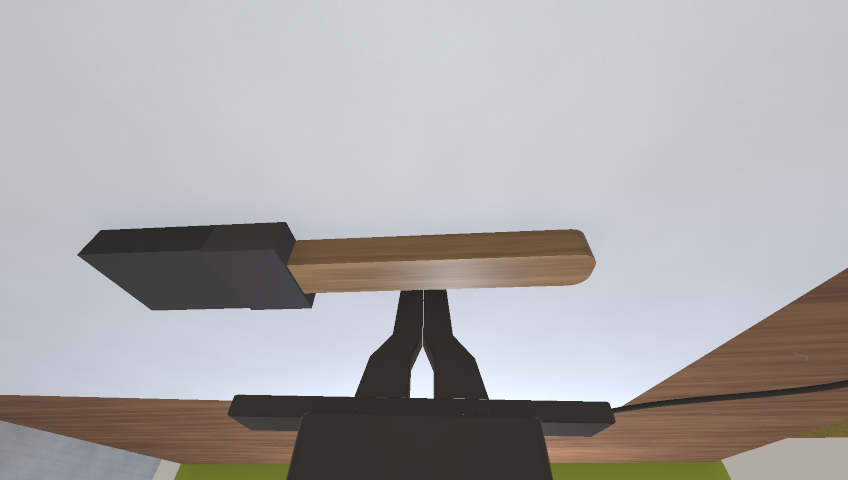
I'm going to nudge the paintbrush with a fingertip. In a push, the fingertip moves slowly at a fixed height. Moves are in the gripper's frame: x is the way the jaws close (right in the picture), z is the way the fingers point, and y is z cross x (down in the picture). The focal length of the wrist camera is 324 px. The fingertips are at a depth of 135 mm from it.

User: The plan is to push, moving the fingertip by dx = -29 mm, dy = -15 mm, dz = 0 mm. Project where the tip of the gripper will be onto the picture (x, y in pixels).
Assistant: (349, 266)

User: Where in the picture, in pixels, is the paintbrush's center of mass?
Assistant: (309, 267)

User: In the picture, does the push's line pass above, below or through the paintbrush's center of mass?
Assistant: Above it

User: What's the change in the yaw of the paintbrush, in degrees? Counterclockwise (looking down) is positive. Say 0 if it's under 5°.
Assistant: 11

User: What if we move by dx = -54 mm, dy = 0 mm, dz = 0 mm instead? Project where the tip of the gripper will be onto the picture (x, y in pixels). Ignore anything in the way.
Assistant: (294, 287)

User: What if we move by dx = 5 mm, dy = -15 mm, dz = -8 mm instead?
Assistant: (437, 284)
